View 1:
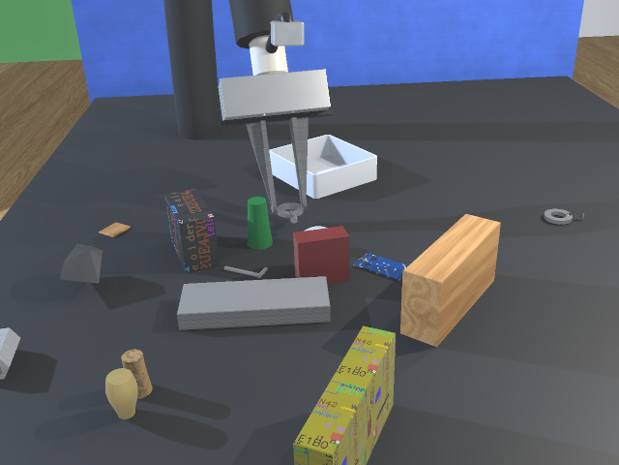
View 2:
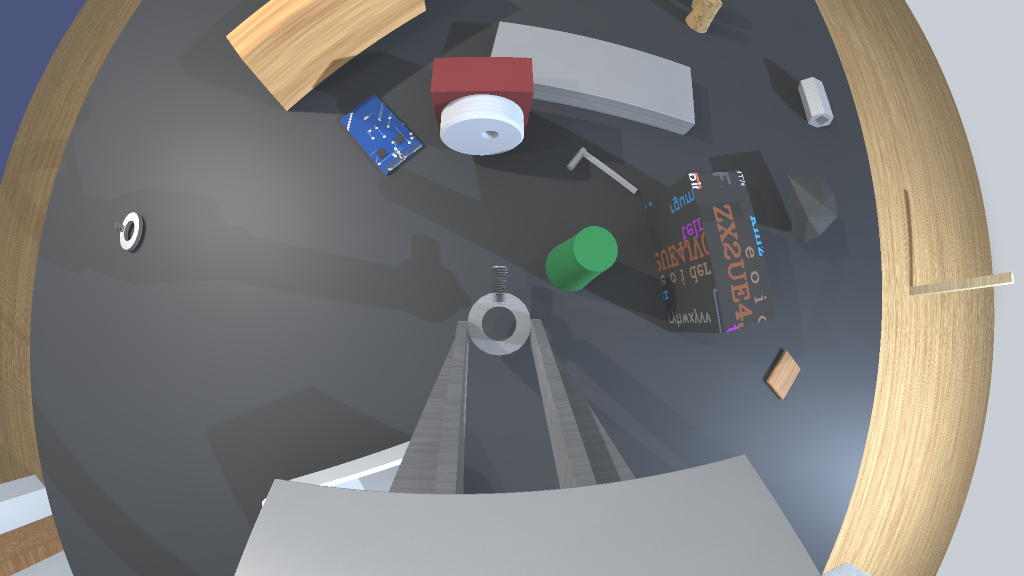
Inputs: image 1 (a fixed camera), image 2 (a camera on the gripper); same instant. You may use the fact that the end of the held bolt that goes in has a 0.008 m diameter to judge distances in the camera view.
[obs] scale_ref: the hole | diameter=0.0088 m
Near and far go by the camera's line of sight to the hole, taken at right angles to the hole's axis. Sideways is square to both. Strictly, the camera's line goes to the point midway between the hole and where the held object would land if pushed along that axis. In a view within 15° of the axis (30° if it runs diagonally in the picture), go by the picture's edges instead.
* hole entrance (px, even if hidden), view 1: (311, 242)
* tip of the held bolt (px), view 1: (294, 220)
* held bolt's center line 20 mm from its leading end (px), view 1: (291, 213)
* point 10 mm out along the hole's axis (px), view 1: (309, 237)
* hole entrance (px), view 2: (490, 134)
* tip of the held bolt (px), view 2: (499, 266)
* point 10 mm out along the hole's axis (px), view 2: (490, 151)
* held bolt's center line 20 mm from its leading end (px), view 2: (499, 307)
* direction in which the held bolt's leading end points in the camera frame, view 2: [0.00, -1.00, 0.08]
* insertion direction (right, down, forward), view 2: [-0.02, -1.00, 0.10]
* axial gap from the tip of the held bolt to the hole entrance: 69.6 mm
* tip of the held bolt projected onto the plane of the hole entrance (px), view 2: (498, 141)
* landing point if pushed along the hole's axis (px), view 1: (307, 249)
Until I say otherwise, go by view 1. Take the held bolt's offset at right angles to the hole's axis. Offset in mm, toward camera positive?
-6.1 mm
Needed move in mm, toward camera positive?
6.1 mm
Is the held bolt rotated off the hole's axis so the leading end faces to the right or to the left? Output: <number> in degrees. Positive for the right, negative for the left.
-1
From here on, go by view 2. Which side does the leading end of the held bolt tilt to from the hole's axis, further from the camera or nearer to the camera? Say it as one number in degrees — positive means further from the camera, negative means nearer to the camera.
-1
